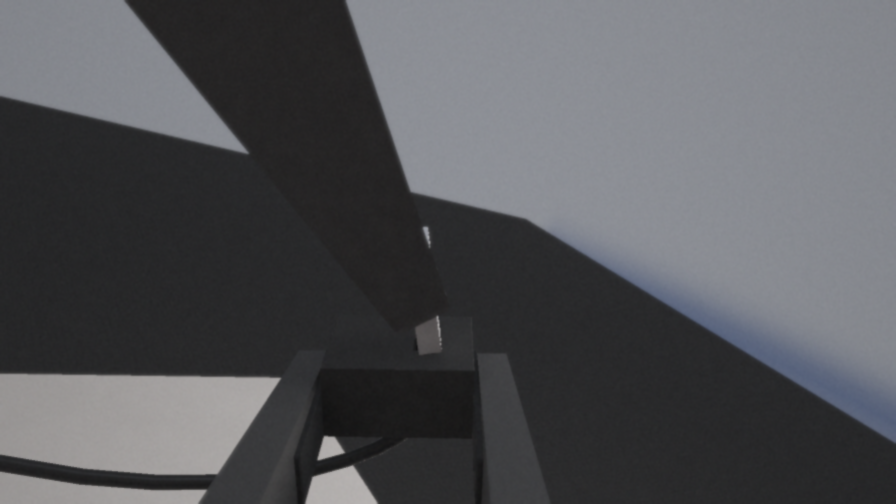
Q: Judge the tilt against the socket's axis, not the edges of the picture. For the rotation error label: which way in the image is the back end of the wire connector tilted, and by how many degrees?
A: Left, 7.2°
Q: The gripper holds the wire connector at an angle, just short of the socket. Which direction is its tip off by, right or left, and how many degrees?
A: Right, 7.2 degrees
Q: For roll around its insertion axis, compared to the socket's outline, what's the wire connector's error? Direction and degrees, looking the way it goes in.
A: Counterclockwise 3.9°
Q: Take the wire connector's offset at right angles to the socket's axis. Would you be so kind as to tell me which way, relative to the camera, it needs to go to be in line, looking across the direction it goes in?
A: Away from the camera
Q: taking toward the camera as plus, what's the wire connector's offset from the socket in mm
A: +3 mm
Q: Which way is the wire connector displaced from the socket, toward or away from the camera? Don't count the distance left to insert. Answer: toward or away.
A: toward
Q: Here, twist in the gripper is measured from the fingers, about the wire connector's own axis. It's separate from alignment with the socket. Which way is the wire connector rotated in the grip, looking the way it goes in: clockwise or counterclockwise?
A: clockwise
